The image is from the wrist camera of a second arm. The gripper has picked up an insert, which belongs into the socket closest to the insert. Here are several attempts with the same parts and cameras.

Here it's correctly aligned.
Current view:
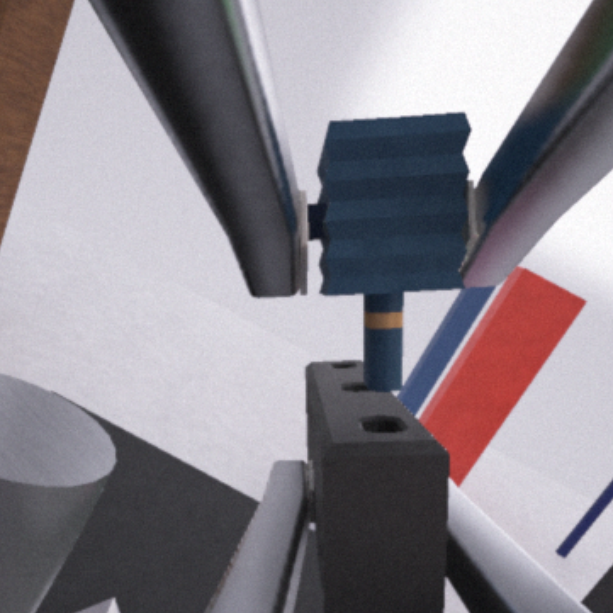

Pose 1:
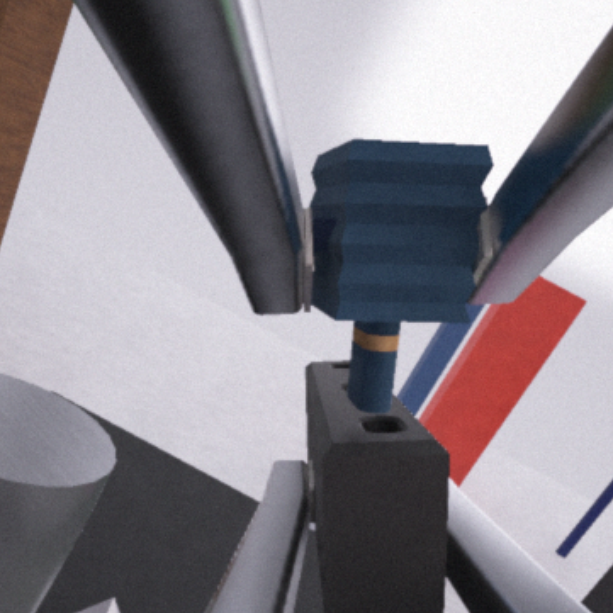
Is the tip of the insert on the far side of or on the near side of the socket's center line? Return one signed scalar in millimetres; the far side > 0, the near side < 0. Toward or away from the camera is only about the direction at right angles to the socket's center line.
-1.8
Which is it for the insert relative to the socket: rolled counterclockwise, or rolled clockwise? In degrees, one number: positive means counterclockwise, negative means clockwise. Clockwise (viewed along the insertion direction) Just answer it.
9
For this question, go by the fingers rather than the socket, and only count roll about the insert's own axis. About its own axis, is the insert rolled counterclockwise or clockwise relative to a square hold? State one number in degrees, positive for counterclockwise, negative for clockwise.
9
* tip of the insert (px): (368, 404)

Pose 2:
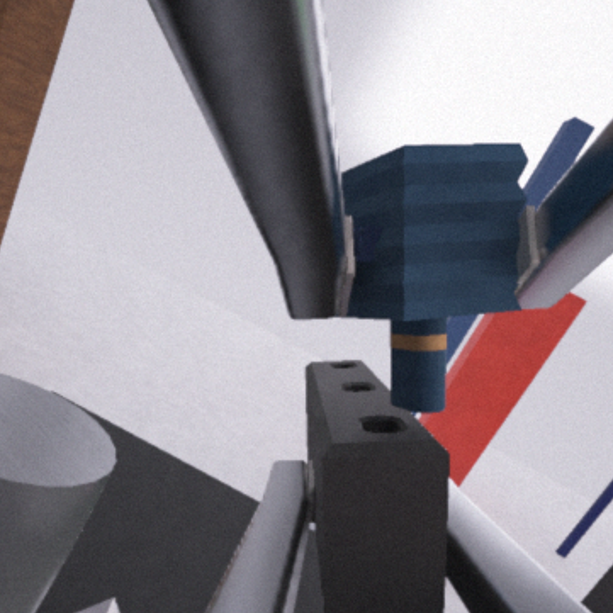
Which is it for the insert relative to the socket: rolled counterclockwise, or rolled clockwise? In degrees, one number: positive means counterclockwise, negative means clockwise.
20
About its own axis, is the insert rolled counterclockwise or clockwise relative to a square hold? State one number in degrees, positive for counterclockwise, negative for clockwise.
20
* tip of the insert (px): (416, 407)

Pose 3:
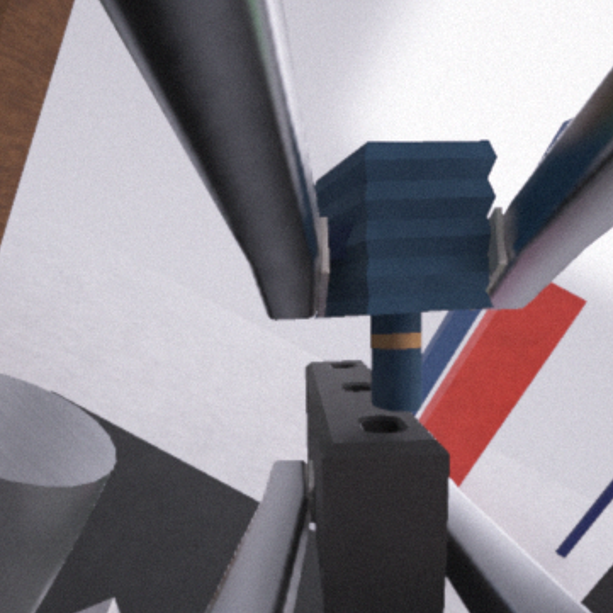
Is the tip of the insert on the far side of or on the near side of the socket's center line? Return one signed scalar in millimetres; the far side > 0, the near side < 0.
-0.5
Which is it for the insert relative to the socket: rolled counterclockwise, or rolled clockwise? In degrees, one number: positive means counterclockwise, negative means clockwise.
14
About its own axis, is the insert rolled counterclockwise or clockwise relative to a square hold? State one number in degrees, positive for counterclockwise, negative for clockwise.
14
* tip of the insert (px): (395, 407)

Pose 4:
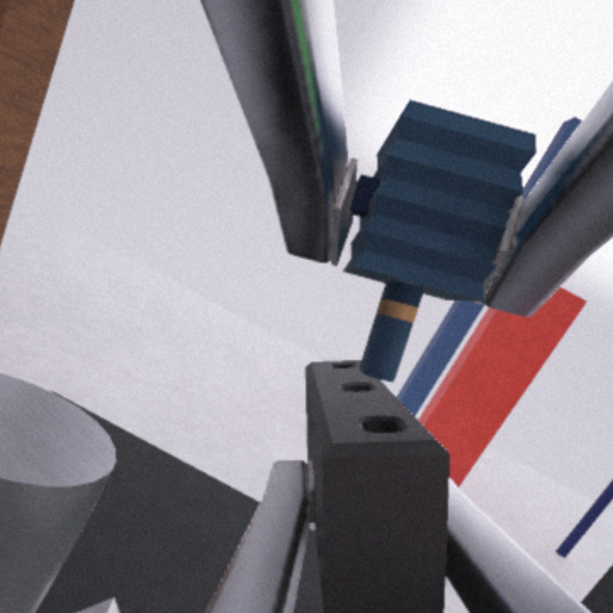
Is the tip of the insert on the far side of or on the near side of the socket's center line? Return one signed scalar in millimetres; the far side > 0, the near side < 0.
2.6
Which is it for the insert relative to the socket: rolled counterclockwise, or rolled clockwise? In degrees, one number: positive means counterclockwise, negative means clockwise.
-1
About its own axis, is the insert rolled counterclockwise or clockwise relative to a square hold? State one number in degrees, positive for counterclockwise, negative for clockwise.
10
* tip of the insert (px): (375, 375)

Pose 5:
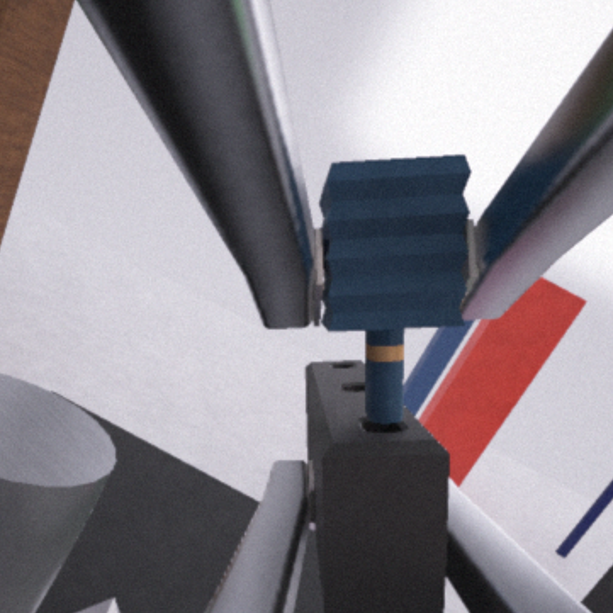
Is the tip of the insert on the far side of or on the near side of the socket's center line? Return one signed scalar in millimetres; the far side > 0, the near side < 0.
0.2
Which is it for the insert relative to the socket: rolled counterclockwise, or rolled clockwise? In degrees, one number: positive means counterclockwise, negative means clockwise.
0
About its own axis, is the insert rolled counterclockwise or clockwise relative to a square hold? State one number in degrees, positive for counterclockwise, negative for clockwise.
0
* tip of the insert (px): (383, 416)

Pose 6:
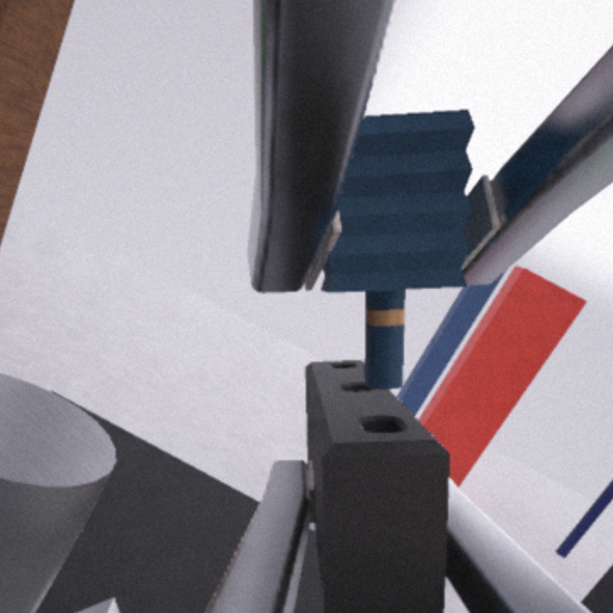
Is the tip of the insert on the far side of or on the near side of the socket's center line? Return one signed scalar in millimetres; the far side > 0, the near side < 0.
0.2
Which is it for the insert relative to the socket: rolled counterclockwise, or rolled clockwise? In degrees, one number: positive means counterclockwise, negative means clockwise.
0
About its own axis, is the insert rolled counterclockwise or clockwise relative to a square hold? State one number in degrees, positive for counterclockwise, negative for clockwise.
-15
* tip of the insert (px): (383, 383)

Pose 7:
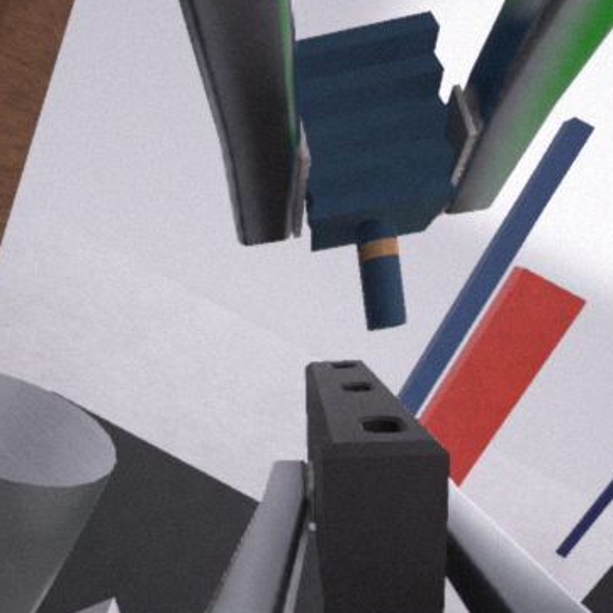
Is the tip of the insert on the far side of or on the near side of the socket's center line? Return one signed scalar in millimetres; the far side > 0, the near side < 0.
-5.2
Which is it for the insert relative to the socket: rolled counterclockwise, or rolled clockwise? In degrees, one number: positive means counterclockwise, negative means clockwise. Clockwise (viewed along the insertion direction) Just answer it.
-1
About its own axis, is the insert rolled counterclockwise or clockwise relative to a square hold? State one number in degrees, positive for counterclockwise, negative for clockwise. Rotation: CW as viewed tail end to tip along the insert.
-10
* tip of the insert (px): (386, 327)
